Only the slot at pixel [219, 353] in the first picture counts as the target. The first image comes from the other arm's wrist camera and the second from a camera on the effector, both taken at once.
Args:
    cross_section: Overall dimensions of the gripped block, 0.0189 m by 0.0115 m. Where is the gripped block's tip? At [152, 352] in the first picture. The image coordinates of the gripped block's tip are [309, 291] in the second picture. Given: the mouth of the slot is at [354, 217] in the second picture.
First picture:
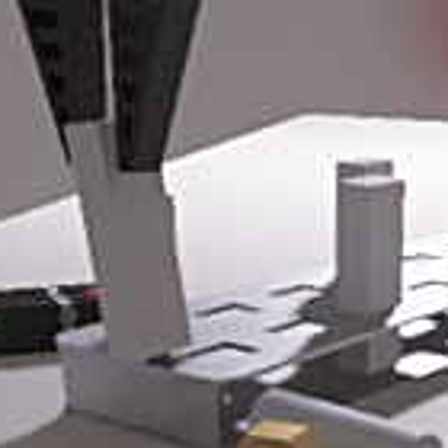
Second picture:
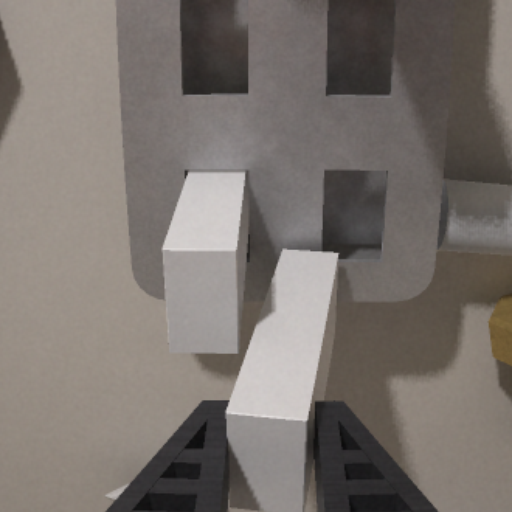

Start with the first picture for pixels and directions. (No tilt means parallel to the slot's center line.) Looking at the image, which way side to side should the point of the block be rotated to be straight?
Left
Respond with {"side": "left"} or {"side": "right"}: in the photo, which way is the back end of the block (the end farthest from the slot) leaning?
{"side": "left"}
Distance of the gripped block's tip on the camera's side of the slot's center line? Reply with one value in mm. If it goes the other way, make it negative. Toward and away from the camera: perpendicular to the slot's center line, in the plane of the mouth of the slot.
5
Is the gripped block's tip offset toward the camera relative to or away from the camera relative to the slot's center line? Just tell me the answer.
Toward
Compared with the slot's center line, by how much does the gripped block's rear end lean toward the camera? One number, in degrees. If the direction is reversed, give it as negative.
-6
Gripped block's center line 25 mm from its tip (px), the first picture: [134, 253]
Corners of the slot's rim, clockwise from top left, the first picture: [175, 356], [226, 341], [262, 349], [211, 365]
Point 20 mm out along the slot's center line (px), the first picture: [215, 277]
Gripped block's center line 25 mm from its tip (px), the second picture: [294, 355]
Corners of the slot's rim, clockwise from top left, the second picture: [324, 169], [387, 170], [382, 262], [321, 262]
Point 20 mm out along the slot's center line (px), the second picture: [364, 258]
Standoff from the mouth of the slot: 2 mm
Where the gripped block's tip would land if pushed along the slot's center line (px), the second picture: [309, 287]
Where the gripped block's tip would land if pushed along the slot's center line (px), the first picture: [153, 360]
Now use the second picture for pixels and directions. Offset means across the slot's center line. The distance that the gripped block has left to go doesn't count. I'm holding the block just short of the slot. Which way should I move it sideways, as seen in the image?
Right.
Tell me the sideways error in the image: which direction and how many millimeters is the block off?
Left, 12 mm
